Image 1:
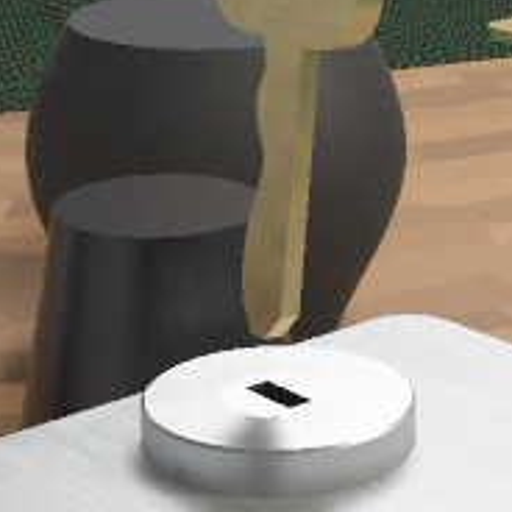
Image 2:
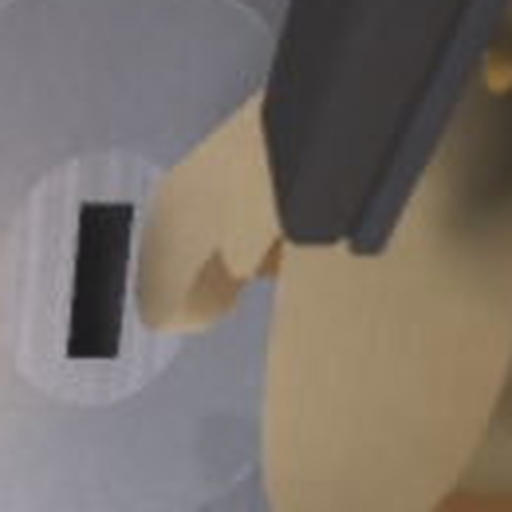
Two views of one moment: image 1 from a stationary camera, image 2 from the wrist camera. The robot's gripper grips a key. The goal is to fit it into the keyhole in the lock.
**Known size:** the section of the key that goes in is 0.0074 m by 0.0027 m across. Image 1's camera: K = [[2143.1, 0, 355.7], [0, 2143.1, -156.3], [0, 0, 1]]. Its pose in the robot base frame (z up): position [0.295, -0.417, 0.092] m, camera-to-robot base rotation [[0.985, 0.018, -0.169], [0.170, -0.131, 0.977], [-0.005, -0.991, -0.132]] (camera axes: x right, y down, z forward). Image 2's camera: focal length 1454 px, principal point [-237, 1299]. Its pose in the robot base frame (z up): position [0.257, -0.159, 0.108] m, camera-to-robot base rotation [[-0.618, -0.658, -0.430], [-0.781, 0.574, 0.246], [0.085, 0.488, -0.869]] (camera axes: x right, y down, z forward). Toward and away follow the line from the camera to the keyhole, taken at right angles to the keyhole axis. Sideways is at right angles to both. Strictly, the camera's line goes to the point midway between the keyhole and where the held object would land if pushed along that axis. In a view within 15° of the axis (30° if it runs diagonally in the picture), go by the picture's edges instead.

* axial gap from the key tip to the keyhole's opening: 7.4 mm
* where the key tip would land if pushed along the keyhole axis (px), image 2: [122, 285]
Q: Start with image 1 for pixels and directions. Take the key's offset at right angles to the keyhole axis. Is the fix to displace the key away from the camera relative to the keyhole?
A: Yes
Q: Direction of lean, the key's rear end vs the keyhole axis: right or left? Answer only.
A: right
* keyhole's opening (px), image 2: [99, 282]
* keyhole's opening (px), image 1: [278, 394]
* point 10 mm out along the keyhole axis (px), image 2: [149, 261]
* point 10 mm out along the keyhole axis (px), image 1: [277, 309]
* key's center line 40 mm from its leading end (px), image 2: [403, 115]
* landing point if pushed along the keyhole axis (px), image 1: [267, 397]
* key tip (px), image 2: [159, 270]
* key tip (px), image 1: [266, 334]
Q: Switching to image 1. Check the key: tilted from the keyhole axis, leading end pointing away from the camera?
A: no
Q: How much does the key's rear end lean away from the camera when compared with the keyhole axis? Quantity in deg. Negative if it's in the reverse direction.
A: 4
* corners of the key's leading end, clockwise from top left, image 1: [251, 333], [269, 330], [282, 335], [263, 339]
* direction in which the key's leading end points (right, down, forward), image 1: [-0.08, 0.99, 0.06]
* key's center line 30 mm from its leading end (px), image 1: [287, 71]
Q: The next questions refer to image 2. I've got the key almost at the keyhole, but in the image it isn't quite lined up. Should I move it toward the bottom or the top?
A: top
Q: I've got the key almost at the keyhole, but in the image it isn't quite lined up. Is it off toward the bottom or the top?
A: bottom
